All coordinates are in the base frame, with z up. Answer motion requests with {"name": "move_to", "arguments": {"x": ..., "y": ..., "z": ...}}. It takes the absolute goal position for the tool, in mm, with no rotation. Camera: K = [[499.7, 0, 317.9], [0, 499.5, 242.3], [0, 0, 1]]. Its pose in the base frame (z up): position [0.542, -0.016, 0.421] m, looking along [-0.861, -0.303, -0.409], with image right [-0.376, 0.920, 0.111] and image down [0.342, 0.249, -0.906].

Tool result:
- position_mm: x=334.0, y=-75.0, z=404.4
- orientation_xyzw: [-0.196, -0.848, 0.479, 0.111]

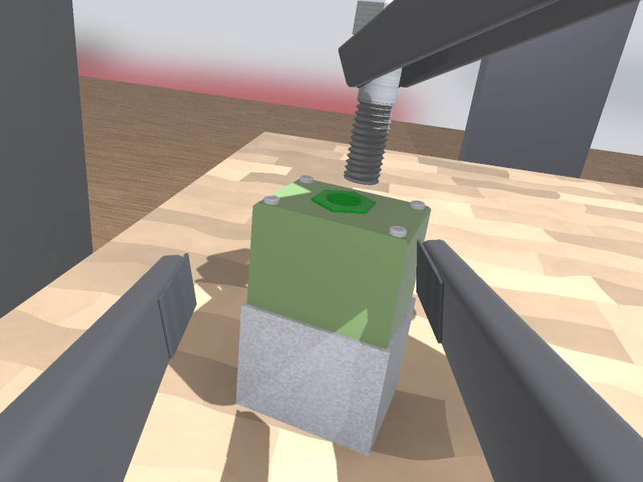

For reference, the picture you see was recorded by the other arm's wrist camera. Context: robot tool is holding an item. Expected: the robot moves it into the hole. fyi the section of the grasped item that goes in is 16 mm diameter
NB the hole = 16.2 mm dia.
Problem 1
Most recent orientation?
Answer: [-0.196, -0.848, 0.479, 0.111]
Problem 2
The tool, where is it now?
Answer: x=334.0, y=-75.0, z=404.4
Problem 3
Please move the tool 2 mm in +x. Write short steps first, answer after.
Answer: Now at x=334.0, y=-75.0, z=404.4
Move by x=2.0, y=0.0, z=0.0
x: 334.0 + 2.0 = 336.0
y: -75.0 + 0.0 = -75.0
z: 404.4 + 0.0 = 404.4
Answer: {"name": "move_to", "arguments": {"x": 336.0, "y": -75.0, "z": 404.4}}
